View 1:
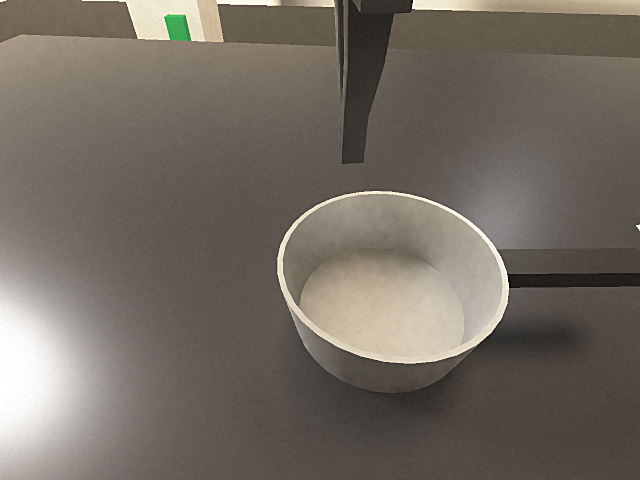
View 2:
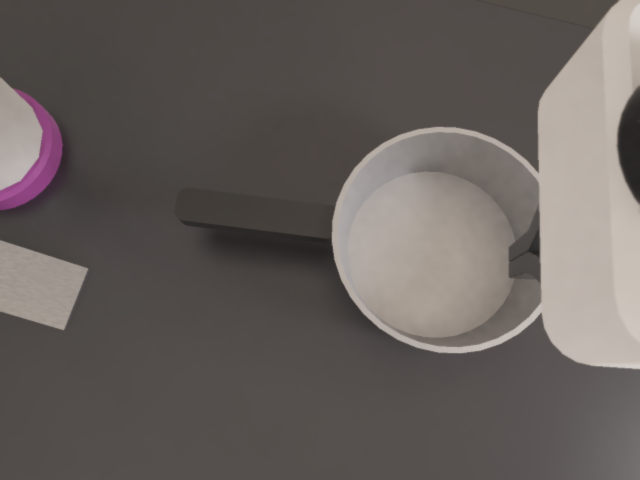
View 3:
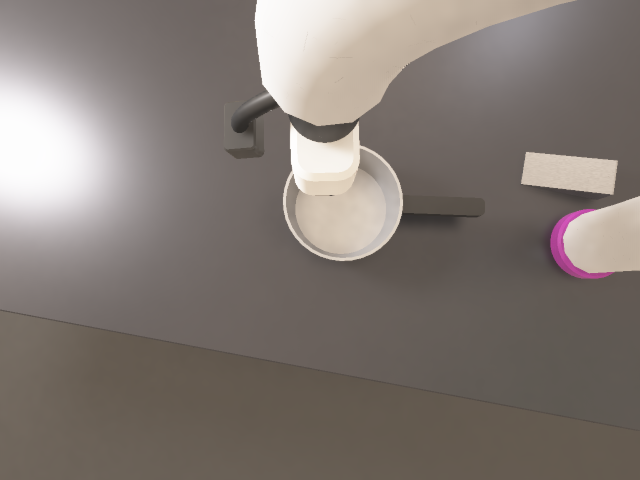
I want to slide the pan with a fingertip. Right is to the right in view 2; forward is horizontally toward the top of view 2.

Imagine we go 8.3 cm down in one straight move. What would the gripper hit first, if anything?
Nothing
